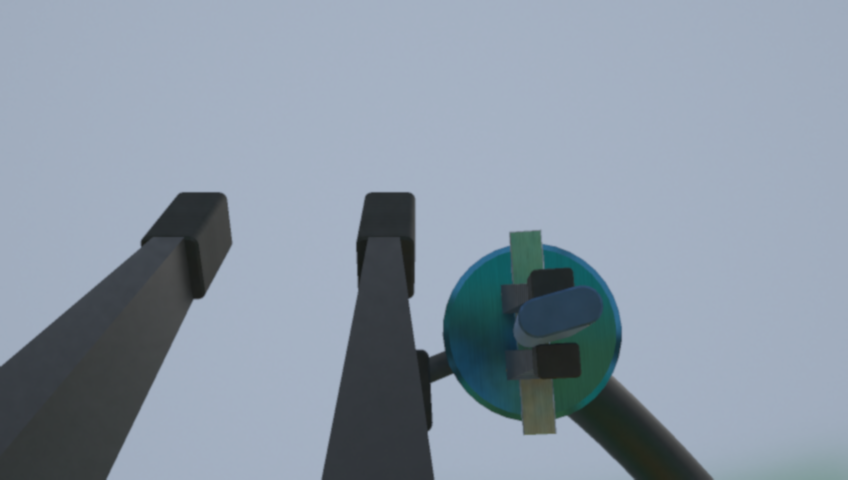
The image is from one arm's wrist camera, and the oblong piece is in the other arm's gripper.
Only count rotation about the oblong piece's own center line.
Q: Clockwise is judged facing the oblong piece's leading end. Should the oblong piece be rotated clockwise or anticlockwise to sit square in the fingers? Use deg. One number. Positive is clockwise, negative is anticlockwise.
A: 13
